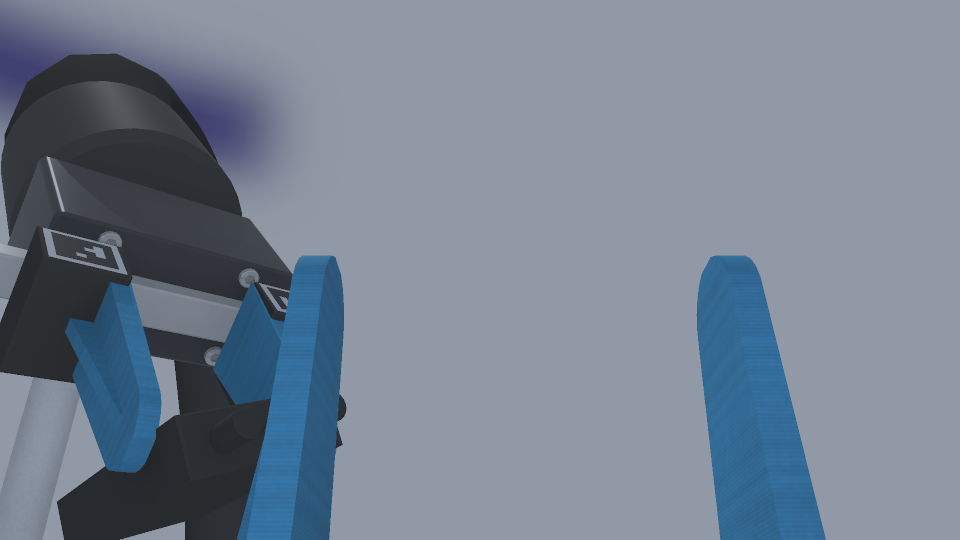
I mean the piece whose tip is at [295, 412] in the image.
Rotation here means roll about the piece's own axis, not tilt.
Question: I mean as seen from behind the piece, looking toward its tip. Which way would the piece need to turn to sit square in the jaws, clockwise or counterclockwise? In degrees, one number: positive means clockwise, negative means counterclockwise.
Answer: -17.9
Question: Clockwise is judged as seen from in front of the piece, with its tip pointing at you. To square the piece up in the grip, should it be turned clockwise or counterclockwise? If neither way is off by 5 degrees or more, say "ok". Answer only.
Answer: Clockwise
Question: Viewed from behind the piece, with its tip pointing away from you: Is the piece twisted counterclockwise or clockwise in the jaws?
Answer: Clockwise
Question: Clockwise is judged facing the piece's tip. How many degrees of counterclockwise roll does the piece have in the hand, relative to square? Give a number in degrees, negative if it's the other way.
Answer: 17.9
